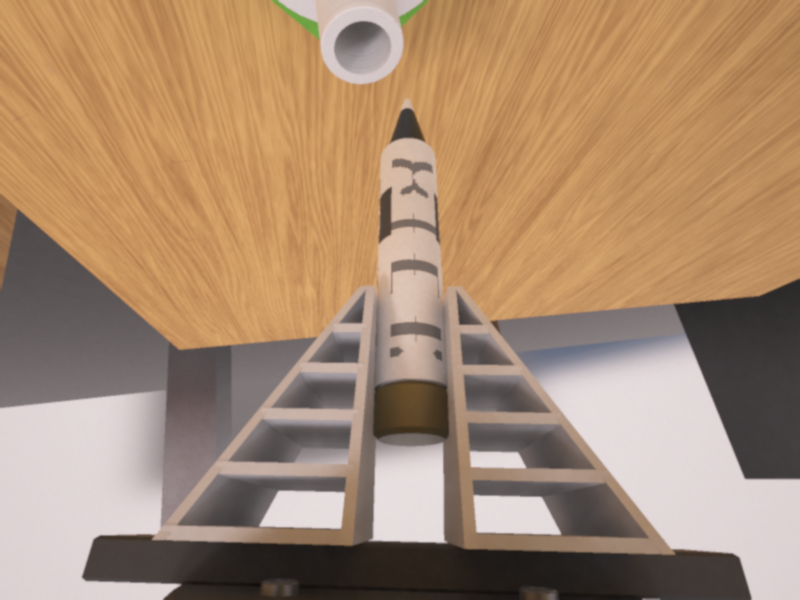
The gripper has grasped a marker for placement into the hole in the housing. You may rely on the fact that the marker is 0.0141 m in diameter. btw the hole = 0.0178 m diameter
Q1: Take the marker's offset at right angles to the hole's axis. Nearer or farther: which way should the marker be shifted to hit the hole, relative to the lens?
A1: Farther
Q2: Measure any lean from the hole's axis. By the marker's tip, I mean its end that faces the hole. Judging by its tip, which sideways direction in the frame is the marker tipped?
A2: Right
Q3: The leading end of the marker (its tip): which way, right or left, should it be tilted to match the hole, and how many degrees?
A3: Left, 7°
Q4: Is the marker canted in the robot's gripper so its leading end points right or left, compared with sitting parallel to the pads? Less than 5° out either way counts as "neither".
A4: neither
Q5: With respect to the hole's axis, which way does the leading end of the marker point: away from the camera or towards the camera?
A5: Away
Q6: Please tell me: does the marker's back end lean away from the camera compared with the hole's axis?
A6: No
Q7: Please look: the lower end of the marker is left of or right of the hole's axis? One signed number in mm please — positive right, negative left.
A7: 10.1
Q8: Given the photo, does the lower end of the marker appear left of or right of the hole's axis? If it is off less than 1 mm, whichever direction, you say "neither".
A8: Right
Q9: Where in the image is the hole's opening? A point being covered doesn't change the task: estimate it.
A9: [362, 49]
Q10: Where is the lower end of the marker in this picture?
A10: [407, 100]
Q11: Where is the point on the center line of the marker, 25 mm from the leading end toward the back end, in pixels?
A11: [407, 164]
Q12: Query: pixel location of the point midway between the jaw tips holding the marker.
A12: [410, 303]
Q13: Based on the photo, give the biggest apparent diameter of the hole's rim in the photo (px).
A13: 57
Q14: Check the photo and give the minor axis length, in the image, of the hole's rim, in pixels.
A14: 53
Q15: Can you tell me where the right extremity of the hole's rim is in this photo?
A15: [390, 42]
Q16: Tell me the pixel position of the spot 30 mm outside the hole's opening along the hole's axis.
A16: [375, 124]
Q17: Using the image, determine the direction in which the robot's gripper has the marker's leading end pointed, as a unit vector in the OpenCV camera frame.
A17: [0.00, -0.88, 0.47]
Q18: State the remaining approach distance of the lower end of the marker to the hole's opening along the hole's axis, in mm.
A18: 24.9 mm
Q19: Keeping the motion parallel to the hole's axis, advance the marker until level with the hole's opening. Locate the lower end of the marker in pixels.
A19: [394, 39]
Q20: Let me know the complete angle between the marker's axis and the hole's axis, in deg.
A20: 11
